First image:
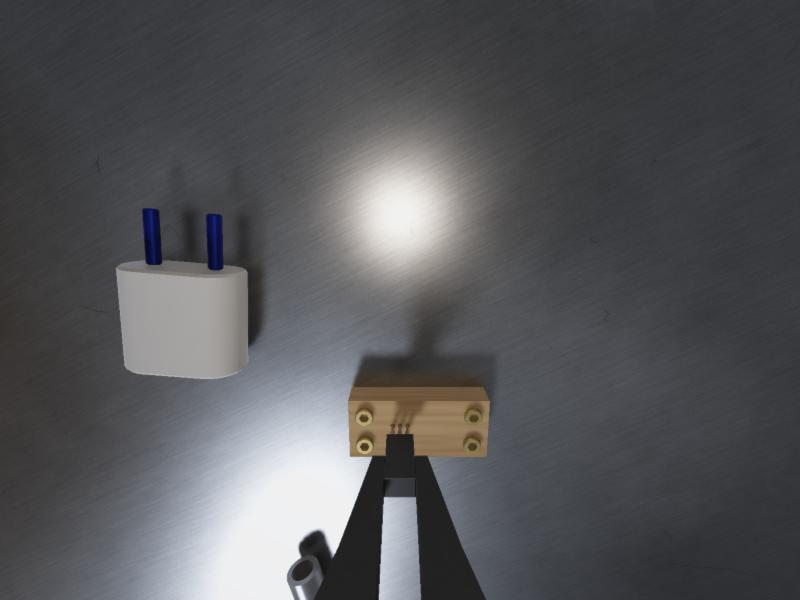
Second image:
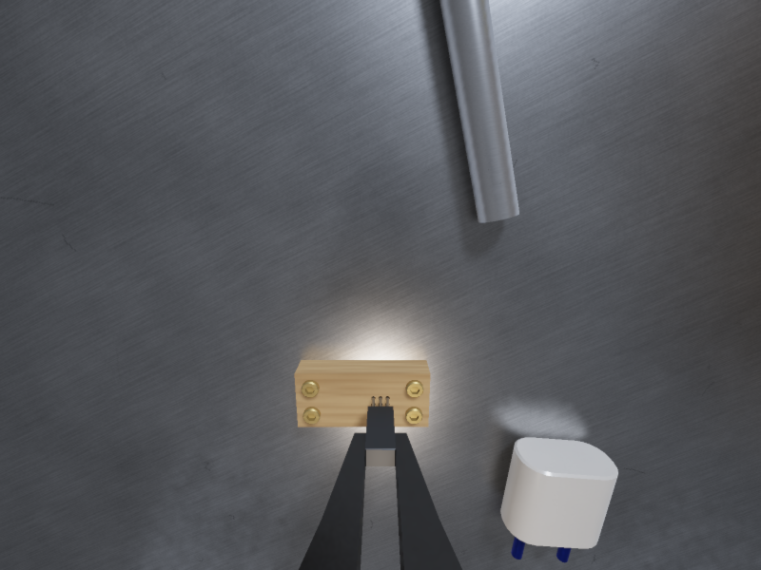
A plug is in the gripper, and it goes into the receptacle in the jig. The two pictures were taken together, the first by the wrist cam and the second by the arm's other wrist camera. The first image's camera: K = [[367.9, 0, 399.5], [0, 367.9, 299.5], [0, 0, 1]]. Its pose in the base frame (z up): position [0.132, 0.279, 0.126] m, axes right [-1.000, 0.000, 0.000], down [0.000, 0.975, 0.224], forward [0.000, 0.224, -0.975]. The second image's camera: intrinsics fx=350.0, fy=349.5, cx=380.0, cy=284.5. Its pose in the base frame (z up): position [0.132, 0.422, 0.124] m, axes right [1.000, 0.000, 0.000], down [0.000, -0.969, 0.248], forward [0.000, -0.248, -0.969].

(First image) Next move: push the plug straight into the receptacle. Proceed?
Yes. It's lined up and straight, so guide it straight in.
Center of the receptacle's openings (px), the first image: (400, 429)
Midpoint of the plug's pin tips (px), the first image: (399, 429)
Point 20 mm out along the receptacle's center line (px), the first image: (400, 468)
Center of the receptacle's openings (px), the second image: (380, 401)
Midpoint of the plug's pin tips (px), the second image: (380, 401)
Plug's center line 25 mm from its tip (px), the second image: (380, 450)
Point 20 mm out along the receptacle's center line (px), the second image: (380, 438)
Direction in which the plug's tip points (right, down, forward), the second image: [0.00, -0.25, 0.97]
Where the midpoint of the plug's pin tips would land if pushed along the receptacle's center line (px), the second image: (380, 401)
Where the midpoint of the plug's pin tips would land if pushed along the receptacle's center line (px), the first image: (399, 429)
